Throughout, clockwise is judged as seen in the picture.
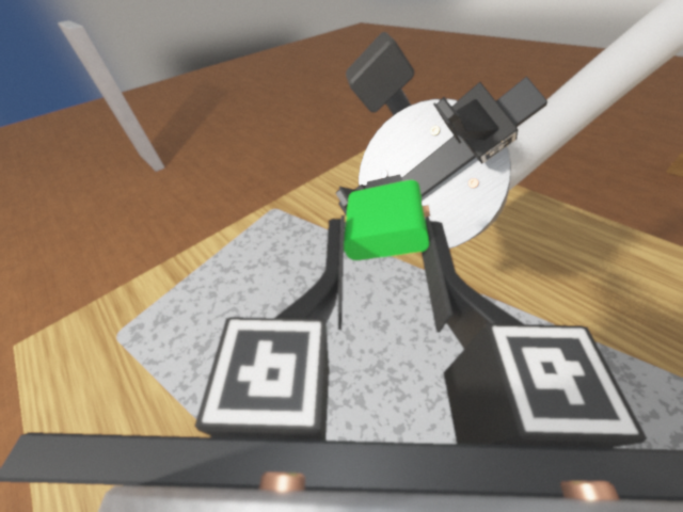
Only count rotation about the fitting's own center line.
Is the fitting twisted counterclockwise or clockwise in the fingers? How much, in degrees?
Counterclockwise, 19°
